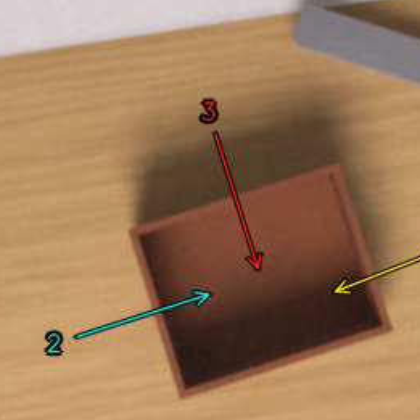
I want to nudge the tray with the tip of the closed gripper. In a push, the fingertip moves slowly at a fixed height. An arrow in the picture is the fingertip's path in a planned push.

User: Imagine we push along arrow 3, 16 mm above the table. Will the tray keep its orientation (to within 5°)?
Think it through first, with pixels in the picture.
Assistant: The push goes from [215, 133] to [257, 268].
In the picture, it goes mostly down.
The center of mass is at [258, 276].
The push's line passes through the center of mass.
Pushing down, through the center of mass, slides it with almost no turn.
Answer: Yes
